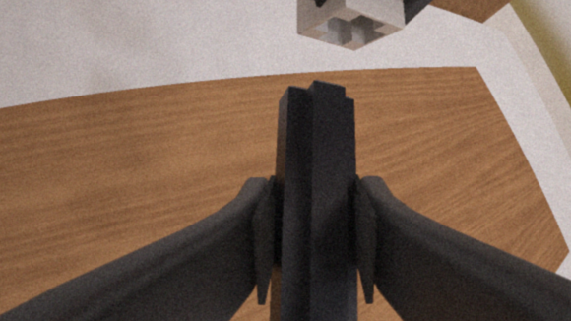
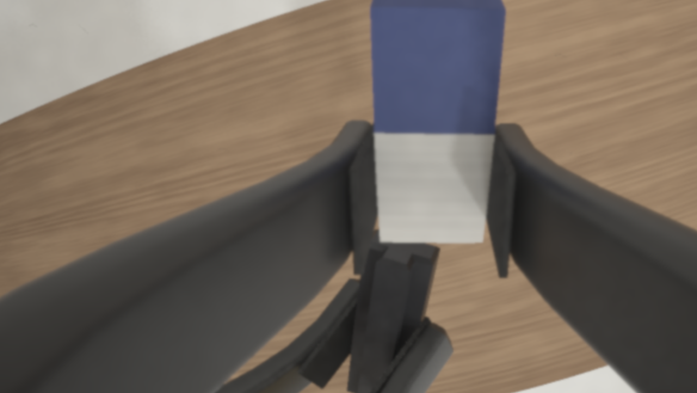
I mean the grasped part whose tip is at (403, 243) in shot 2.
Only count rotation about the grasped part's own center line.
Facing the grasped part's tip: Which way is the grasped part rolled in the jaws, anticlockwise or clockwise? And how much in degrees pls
anticlockwise, 21°
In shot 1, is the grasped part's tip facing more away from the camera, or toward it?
away
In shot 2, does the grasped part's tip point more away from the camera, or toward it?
toward
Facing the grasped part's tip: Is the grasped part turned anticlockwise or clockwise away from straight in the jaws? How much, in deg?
anticlockwise, 21°
